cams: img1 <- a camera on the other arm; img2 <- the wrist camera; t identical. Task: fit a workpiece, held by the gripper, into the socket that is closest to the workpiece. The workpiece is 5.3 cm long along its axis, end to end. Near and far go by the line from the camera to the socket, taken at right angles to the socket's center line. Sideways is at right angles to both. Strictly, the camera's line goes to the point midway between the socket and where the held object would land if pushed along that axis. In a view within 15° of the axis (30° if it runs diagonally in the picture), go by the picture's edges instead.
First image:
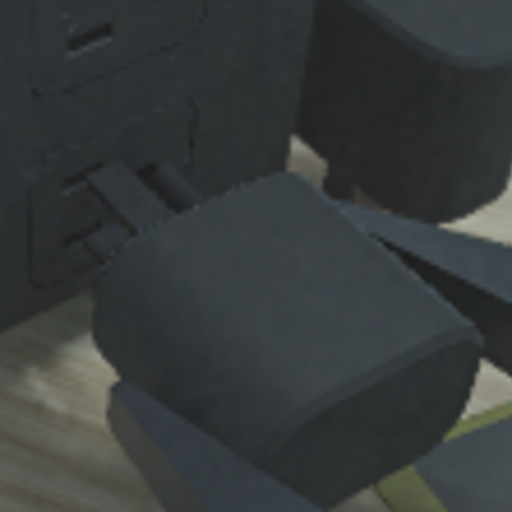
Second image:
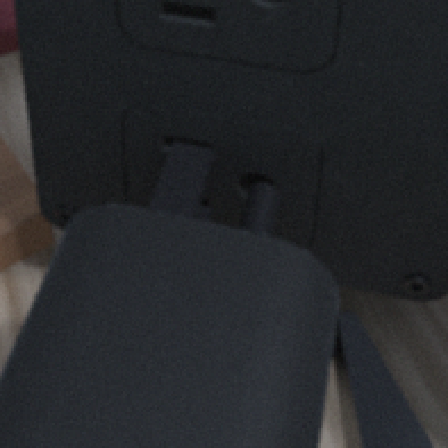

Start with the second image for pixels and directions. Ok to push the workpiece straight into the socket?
No. Shift the workpiece 1 mm left and 2 mm away from the camera. Then push it straight in.
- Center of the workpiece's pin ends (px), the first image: (128, 189)
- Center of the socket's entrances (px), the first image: (111, 195)
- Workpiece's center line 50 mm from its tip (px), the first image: (353, 420)
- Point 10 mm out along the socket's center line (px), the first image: (151, 235)
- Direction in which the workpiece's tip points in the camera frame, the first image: [-0.47, -0.55, 0.70]
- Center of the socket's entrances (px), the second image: (218, 181)
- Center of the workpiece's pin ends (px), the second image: (226, 183)
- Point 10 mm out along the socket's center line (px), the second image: (205, 232)
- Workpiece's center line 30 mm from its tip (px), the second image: (176, 360)
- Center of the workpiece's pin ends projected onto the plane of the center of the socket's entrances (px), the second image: (228, 173)
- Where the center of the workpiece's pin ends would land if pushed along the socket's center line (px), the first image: (120, 182)
